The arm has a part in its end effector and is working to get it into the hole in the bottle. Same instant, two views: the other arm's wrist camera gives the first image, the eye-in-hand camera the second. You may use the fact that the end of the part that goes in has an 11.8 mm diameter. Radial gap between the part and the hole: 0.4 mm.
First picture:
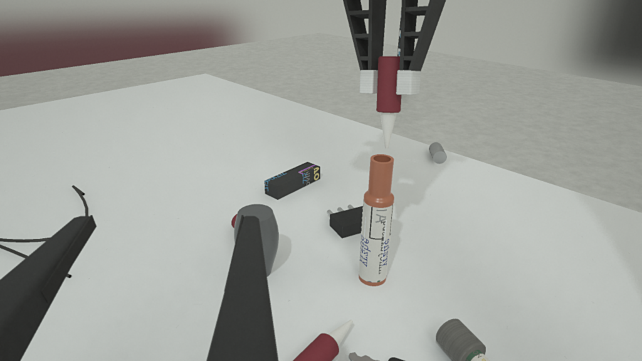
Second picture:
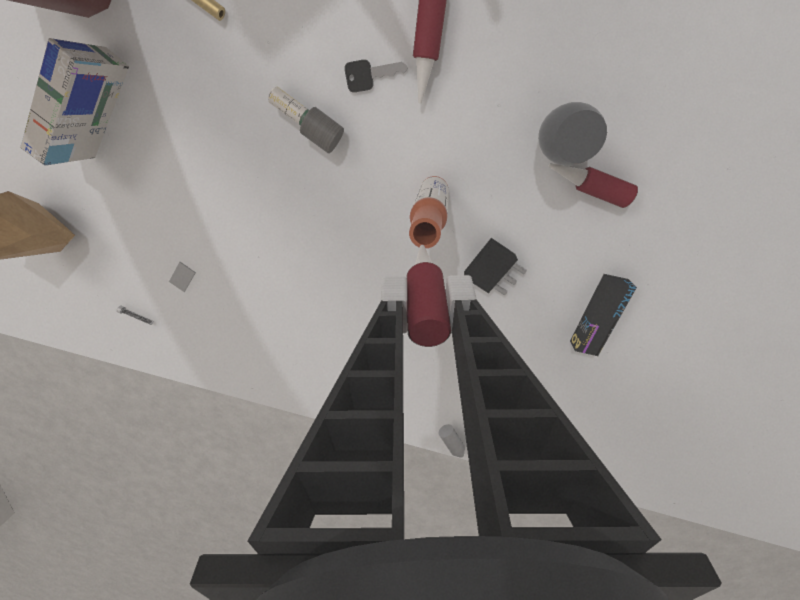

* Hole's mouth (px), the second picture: [424, 233]
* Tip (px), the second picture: [422, 246]
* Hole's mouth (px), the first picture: [382, 158]
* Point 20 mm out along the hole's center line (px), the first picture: [384, 132]
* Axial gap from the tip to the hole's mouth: 6.6 mm
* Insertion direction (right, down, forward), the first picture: [-0.02, 0.90, 0.44]
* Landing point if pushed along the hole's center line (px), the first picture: [385, 156]
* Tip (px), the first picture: [386, 148]
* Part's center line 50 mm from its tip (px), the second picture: [427, 310]

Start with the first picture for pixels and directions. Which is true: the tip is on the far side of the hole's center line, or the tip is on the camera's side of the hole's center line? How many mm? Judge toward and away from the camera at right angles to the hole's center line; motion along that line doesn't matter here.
Far side, 4.3 mm

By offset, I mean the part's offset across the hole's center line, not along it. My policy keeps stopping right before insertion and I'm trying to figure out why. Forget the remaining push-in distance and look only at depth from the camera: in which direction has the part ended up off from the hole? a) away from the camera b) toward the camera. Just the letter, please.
a
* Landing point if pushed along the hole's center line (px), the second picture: [423, 242]

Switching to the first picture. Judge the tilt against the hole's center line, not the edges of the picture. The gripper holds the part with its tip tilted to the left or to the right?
The tip is tilted to the right.

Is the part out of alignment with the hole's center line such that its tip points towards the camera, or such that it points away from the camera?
Towards
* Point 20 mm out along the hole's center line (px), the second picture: [421, 246]
